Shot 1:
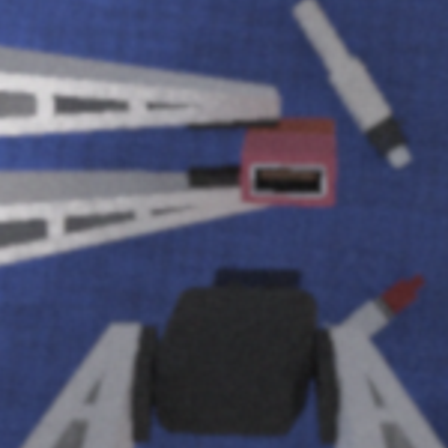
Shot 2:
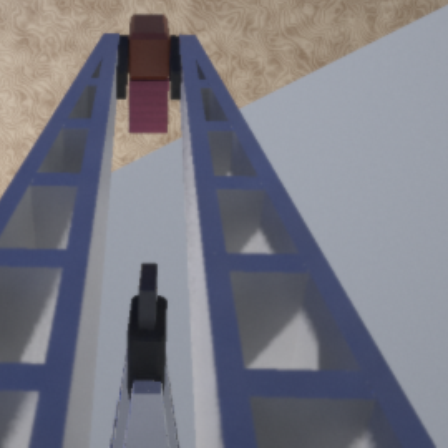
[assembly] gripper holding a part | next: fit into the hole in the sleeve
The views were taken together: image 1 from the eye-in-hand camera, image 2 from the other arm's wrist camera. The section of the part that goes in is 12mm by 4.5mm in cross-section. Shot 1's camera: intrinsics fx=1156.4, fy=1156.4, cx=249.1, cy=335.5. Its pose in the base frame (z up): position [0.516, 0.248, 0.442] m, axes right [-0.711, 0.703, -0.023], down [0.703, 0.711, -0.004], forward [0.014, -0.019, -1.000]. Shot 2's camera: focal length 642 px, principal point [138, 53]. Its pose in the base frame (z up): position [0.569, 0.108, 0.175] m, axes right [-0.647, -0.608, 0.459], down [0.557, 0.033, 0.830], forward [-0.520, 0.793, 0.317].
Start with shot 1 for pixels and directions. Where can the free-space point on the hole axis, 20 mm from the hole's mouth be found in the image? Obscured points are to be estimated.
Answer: [285, 223]

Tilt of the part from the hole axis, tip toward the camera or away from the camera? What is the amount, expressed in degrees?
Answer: 0°

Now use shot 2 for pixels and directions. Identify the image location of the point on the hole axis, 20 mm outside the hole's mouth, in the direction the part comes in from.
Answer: [147, 189]

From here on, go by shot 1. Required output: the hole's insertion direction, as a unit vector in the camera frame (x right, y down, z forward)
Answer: [0.05, -0.46, 0.89]

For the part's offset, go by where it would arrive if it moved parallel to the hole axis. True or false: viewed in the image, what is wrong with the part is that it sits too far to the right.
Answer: False

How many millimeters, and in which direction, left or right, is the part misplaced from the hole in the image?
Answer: 3 mm, left

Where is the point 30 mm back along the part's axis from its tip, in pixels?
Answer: [228, 387]

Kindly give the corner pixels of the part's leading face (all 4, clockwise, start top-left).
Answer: [216, 267], [300, 268], [301, 296], [218, 295]

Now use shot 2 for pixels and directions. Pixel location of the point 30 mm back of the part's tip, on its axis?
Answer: [146, 371]

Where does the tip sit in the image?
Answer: [148, 275]

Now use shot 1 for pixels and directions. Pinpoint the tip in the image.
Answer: [259, 282]

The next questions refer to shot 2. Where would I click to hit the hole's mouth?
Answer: [147, 117]

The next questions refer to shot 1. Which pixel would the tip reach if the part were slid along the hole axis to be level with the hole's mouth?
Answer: [270, 176]

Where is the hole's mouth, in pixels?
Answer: [288, 180]

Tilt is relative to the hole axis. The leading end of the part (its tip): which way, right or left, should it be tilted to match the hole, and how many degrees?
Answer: Left, 5°

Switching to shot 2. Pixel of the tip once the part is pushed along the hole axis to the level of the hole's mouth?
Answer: [150, 123]

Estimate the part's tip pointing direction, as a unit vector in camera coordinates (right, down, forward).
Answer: [0.01, -0.96, -0.27]

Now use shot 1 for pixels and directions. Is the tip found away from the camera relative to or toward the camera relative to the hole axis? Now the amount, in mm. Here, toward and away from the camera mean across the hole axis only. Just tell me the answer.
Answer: 0 mm

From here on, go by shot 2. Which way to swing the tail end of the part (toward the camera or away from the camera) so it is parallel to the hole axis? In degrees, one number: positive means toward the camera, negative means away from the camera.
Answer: -5

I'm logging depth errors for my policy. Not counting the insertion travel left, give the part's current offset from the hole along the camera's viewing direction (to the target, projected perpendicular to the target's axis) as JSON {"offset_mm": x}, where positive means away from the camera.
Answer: {"offset_mm": -3}

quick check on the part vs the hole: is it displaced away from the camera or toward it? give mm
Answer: toward the camera, 3 mm
